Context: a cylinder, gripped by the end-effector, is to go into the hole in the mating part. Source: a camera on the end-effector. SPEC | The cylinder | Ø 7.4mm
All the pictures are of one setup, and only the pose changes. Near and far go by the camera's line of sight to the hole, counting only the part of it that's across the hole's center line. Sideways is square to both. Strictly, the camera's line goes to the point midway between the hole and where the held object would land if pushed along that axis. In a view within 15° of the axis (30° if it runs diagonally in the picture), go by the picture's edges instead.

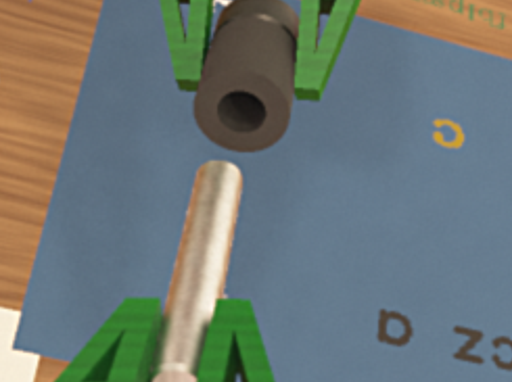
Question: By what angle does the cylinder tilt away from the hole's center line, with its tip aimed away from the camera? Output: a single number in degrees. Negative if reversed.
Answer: 3
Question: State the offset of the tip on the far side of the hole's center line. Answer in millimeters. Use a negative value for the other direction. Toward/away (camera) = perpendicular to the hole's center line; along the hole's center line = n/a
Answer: -3.9
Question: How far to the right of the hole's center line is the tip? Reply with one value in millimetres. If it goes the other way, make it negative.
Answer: -1.0
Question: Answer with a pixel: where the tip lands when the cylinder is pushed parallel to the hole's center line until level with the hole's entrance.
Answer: (240, 92)

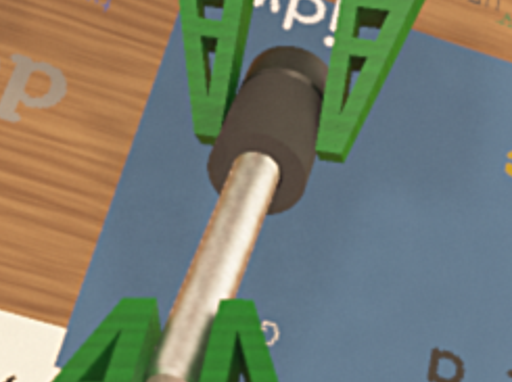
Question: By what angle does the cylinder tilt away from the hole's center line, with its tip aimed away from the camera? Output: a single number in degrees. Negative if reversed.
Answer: 0
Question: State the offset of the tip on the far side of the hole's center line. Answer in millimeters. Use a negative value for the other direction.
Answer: -10.4
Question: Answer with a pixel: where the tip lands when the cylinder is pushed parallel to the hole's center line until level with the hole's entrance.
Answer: (273, 127)
